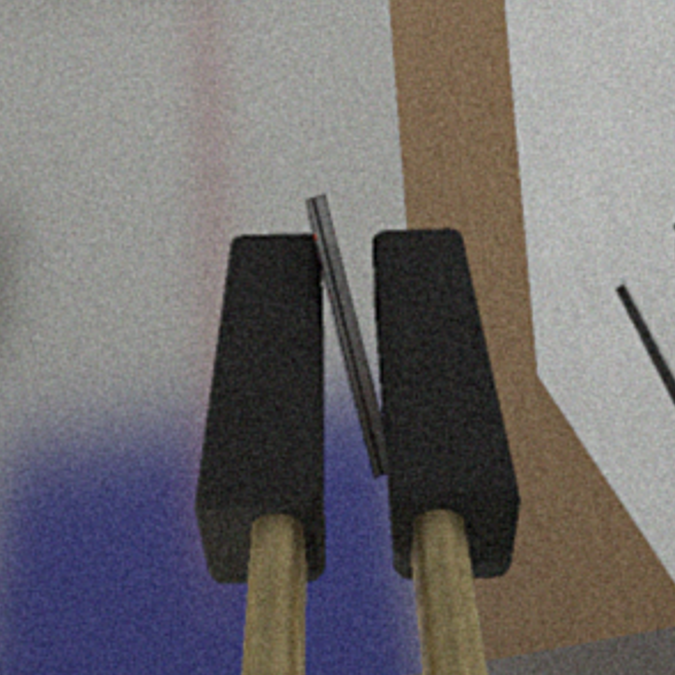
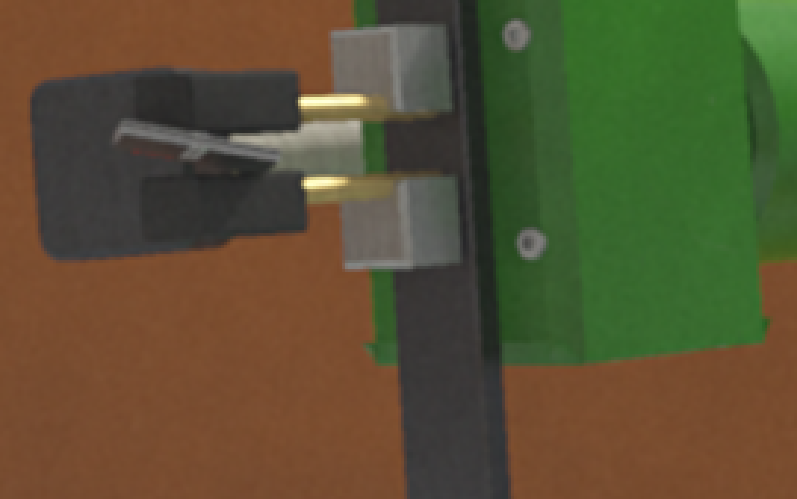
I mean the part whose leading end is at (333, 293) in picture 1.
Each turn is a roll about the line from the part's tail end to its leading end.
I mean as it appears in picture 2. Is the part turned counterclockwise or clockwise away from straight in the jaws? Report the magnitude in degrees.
13.6 deg clockwise
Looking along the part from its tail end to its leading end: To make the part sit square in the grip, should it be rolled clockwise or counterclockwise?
Clockwise
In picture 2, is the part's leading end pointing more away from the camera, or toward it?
Toward
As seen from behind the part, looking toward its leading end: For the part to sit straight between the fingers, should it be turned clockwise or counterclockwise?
Clockwise
